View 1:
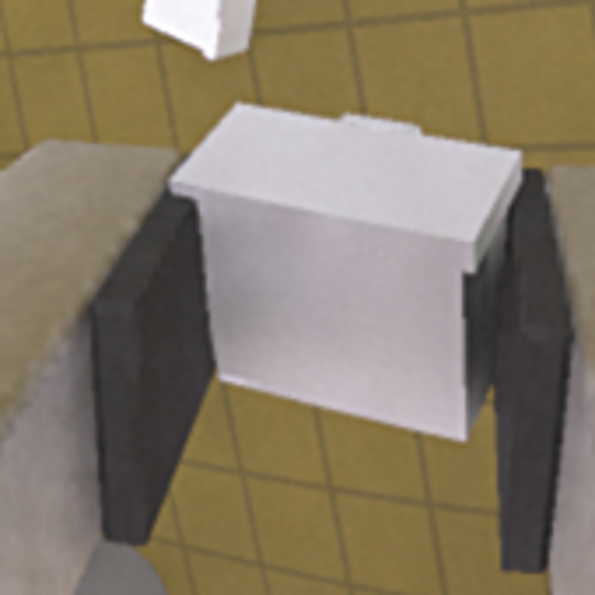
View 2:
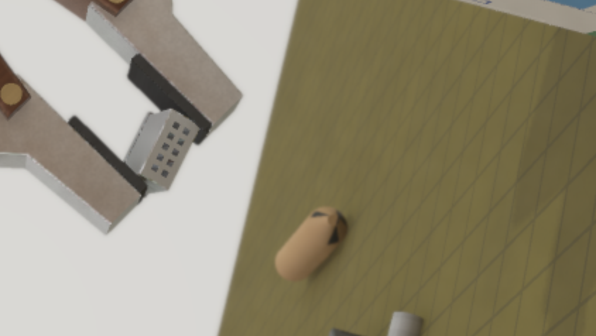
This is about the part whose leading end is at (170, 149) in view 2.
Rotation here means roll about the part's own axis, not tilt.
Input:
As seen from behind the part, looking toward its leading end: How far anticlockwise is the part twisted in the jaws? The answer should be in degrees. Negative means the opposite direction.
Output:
-18
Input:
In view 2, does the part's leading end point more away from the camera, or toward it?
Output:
Toward
